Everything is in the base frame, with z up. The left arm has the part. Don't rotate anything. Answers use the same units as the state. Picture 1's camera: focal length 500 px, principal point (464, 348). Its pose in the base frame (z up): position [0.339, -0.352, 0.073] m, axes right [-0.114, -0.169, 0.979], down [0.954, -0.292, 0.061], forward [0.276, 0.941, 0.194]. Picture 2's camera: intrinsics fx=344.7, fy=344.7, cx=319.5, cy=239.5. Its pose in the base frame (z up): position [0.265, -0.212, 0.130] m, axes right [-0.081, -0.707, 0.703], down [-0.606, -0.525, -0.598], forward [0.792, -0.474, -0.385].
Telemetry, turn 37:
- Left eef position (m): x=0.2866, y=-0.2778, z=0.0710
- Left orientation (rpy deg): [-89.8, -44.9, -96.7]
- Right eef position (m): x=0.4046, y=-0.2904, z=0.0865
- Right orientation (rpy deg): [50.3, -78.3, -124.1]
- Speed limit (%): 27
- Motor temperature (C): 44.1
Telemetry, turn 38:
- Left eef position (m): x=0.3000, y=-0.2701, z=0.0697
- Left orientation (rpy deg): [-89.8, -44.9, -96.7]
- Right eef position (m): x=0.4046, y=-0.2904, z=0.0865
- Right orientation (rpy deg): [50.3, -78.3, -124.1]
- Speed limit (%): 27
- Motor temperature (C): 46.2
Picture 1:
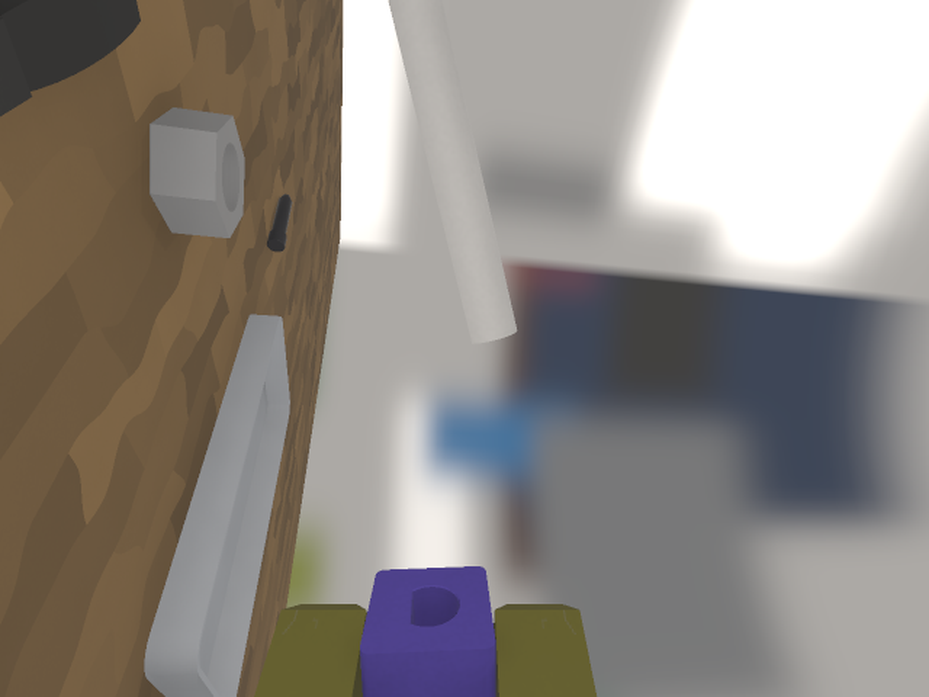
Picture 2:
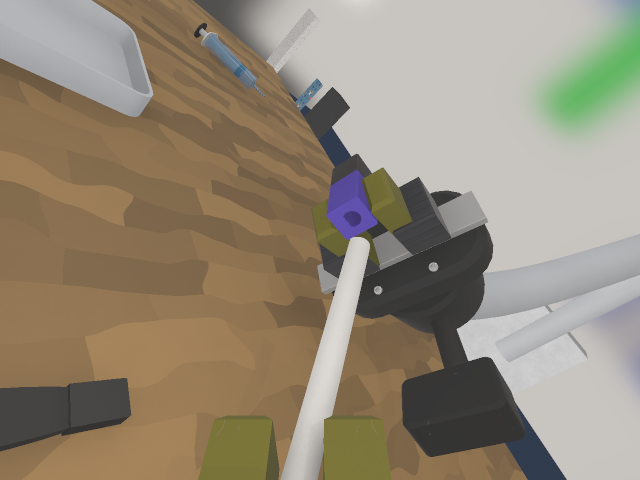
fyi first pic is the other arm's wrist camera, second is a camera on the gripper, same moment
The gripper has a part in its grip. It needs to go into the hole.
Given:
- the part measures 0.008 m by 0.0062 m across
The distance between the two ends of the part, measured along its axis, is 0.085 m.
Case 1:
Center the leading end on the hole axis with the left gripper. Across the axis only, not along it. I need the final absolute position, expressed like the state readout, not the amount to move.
x=0.3002, y=-0.2785, z=0.0582

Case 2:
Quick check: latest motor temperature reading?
46.2 C

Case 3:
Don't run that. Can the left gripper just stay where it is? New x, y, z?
x=0.3000, y=-0.2701, z=0.0697

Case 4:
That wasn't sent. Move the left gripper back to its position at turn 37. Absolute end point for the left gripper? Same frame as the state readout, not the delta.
x=0.2866, y=-0.2778, z=0.0710
